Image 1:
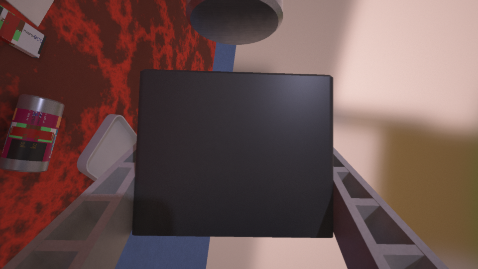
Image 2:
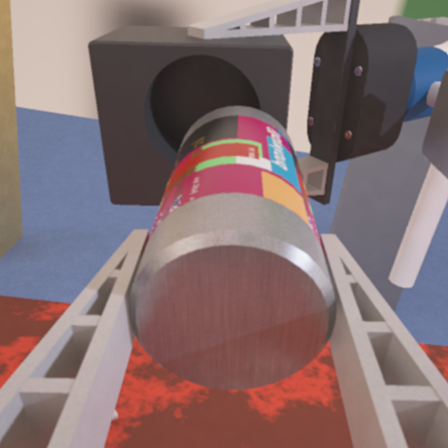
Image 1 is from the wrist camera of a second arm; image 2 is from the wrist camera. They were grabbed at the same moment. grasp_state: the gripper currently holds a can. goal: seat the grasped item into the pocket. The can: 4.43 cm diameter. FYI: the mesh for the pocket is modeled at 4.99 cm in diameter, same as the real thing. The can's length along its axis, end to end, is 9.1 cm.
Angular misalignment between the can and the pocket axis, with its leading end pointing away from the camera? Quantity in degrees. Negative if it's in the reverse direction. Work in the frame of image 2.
-1
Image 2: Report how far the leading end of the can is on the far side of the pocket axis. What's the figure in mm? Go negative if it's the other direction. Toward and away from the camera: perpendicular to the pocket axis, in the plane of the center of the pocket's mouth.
+6.8
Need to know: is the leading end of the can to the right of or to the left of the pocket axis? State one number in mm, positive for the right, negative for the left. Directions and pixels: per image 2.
+16.1
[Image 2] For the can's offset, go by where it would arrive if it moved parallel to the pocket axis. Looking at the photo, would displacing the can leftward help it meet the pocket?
Yes
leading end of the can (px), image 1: (234, 24)
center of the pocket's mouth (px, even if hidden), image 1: (250, 94)
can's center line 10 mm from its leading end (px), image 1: (234, 4)
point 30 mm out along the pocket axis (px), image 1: (251, 39)
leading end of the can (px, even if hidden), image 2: (237, 163)
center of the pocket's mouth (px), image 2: (202, 118)
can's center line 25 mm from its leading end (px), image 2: (236, 191)
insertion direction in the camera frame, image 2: [0.01, -0.54, 0.84]
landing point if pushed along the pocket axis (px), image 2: (237, 139)
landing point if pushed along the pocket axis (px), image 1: (233, 86)
